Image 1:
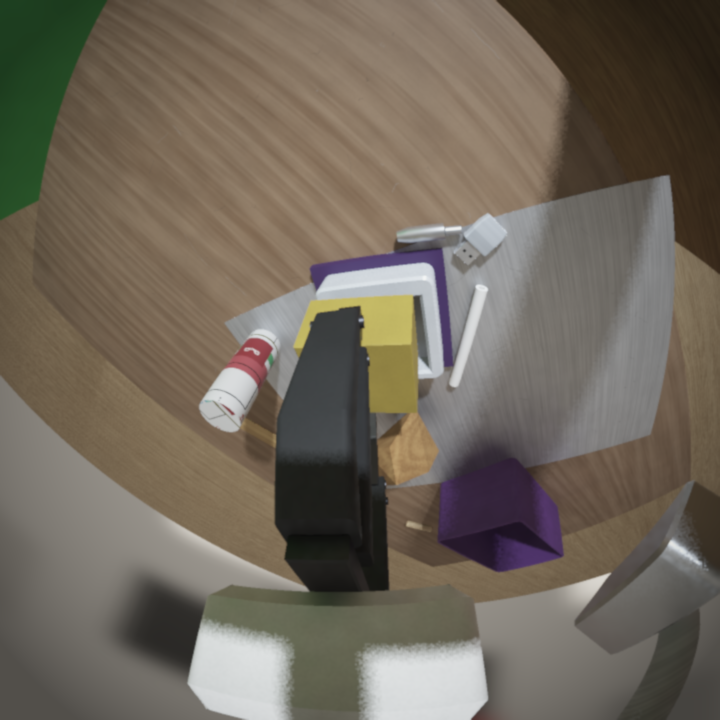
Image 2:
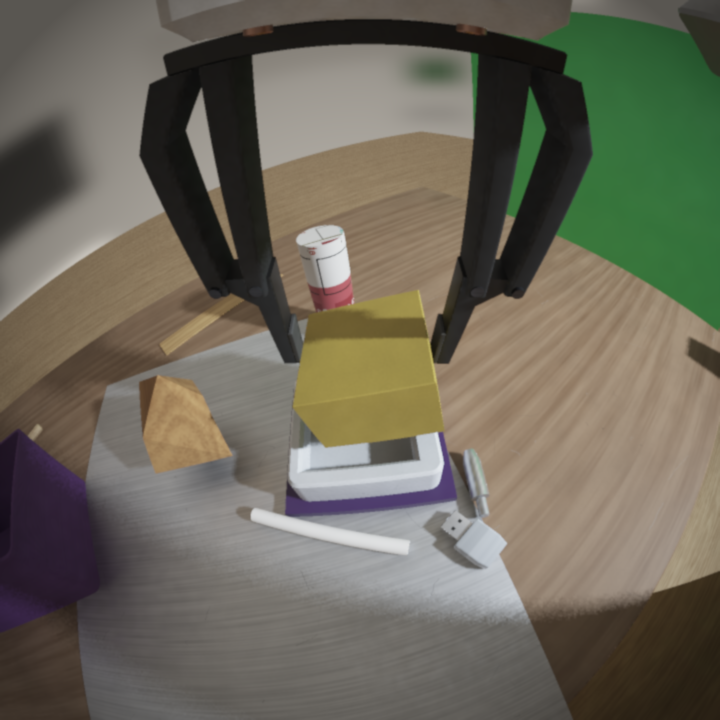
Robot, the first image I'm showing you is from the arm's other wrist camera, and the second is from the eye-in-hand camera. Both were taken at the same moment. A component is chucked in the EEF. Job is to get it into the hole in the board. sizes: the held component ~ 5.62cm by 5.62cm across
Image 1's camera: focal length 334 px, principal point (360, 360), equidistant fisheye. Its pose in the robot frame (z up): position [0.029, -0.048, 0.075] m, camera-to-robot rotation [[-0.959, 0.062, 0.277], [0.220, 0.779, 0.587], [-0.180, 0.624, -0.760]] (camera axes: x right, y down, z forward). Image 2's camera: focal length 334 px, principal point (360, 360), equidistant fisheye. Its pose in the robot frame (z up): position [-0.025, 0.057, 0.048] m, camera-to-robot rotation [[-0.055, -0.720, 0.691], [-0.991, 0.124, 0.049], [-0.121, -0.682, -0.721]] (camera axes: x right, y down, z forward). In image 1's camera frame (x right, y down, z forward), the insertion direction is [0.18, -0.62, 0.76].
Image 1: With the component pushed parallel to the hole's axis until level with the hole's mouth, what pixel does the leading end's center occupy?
(372, 320)

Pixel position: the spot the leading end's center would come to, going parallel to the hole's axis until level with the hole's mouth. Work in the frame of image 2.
(383, 409)

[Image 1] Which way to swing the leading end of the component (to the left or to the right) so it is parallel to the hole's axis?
Right

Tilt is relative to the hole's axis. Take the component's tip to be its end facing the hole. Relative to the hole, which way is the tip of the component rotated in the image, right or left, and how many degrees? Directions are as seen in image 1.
Left, 4 degrees

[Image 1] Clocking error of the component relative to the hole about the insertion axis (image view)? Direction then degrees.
CW 4 deg

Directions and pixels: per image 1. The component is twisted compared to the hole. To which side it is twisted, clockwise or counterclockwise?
Clockwise

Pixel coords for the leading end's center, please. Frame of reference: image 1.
(368, 334)

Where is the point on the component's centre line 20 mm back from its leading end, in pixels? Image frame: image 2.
(371, 366)

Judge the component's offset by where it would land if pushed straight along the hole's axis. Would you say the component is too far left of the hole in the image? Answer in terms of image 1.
Yes

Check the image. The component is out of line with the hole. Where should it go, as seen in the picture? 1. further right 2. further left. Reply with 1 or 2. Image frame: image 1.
1

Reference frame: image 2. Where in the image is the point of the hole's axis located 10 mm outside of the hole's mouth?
(352, 406)

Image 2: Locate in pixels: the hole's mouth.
(355, 417)

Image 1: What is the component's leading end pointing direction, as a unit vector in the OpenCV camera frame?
[0.13, -0.75, 0.65]

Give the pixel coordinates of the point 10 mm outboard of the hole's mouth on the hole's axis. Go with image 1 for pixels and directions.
(379, 349)

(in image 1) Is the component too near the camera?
Yes

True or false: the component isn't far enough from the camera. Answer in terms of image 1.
True

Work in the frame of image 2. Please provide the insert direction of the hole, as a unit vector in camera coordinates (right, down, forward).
[0.12, 0.68, 0.72]

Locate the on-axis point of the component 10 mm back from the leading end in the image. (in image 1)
(366, 346)

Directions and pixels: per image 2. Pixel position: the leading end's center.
(381, 392)

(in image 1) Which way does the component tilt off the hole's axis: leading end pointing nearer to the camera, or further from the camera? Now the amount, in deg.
9° nearer

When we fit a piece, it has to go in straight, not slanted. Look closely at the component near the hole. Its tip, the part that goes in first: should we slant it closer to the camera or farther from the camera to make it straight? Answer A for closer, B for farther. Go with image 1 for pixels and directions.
B

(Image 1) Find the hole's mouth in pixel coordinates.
(381, 340)

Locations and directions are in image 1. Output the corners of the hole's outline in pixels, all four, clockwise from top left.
(329, 307), (419, 297), (429, 371), (350, 375)

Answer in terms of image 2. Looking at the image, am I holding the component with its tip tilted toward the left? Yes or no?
No

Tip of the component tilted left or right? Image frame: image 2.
Right

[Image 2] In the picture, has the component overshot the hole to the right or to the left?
It has overshot to the right.

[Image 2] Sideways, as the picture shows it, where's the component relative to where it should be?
Too far right
